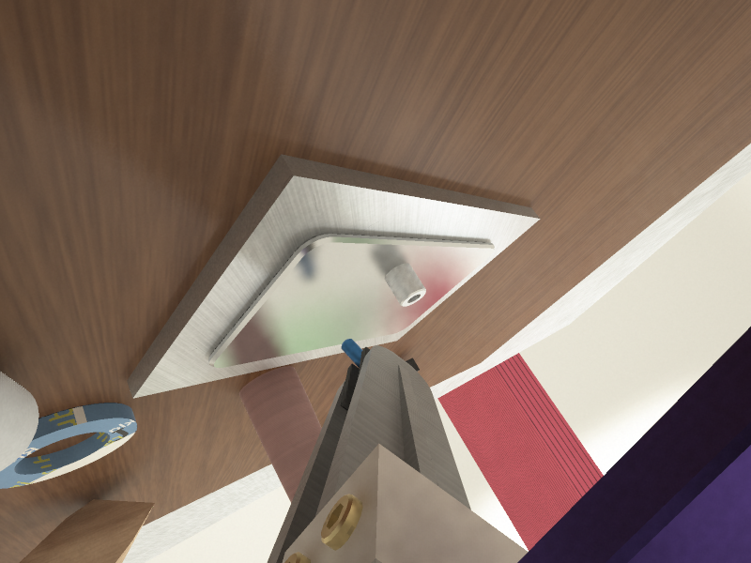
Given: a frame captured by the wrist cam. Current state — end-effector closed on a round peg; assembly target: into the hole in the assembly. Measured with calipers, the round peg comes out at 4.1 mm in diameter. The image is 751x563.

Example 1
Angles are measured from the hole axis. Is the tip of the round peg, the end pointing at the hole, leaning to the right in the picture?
No

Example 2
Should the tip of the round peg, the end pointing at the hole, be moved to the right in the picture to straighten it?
Yes

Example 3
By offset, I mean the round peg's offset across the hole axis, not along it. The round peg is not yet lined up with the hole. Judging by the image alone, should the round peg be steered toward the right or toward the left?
Toward the right

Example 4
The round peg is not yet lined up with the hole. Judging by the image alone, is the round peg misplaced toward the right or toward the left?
Toward the left

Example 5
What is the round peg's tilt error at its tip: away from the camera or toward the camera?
The tip is off by 6.7° away from the camera.
